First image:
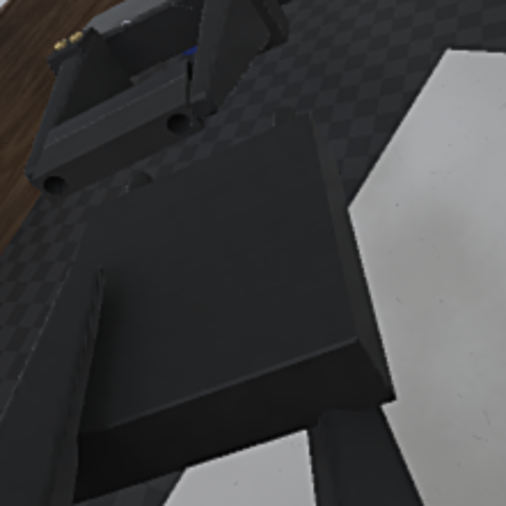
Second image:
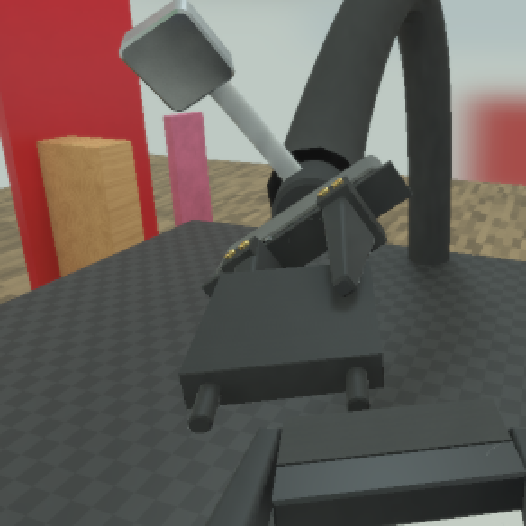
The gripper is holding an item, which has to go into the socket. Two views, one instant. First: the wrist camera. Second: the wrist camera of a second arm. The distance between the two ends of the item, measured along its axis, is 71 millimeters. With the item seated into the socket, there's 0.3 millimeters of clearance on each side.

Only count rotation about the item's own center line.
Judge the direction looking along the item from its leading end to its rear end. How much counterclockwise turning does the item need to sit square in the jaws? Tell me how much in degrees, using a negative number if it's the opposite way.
30.4
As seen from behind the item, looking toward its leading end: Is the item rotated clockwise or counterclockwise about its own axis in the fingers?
Counterclockwise
